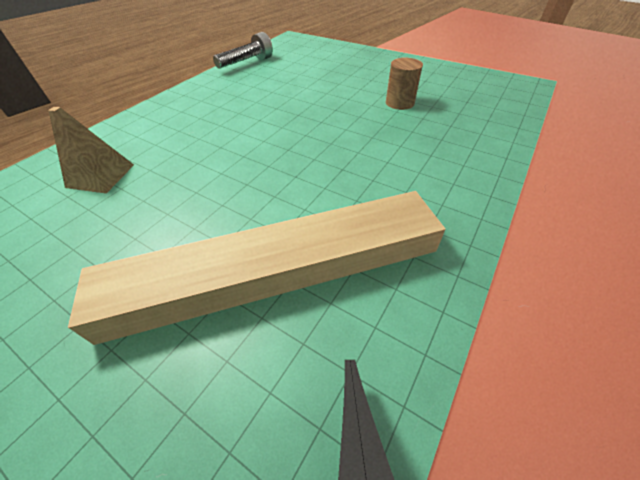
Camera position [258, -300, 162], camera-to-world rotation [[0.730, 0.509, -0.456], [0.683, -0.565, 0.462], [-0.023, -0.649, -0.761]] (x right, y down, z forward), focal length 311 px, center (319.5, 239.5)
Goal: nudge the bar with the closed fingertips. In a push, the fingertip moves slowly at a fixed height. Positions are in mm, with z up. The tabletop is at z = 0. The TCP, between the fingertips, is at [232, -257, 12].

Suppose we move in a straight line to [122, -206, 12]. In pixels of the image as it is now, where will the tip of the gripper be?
[274, 205]

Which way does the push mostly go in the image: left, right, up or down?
up

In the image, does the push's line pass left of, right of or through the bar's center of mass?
Right of it

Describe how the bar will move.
It slides, and turns counterclockwise by about 35° (seen from above).
